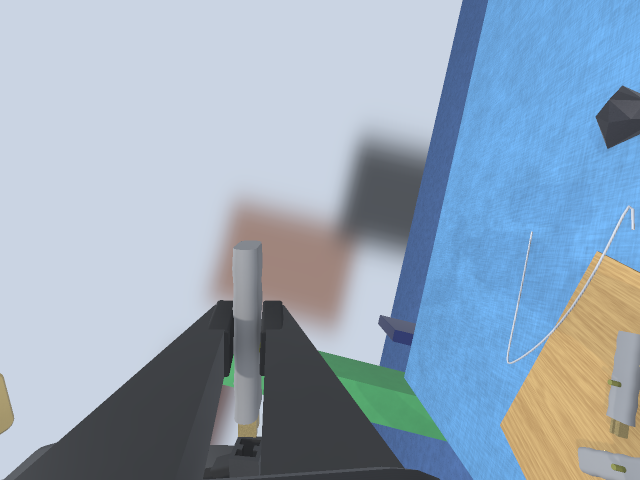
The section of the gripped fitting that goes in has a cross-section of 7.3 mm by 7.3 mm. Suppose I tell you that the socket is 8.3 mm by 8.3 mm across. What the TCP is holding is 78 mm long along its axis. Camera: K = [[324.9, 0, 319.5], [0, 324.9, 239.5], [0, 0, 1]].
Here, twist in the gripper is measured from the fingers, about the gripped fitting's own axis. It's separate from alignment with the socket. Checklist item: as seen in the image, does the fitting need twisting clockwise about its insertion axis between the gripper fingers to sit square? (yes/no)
No
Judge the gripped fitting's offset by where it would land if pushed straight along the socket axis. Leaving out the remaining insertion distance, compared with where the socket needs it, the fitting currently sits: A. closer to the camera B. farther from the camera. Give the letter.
B
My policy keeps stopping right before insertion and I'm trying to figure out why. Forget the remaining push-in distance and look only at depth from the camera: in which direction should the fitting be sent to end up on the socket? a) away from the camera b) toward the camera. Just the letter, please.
b
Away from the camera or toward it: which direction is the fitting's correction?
Toward the camera.
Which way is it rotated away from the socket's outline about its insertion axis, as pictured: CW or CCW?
CCW
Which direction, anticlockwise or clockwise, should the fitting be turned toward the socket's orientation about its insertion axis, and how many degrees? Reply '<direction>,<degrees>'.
clockwise,6.6
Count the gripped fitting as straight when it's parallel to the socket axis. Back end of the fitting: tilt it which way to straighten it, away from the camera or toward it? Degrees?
Toward the camera, 1.6°
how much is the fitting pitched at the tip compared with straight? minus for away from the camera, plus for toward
+1.6°
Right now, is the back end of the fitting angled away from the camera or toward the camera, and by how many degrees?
Away from the camera, 1.6 degrees
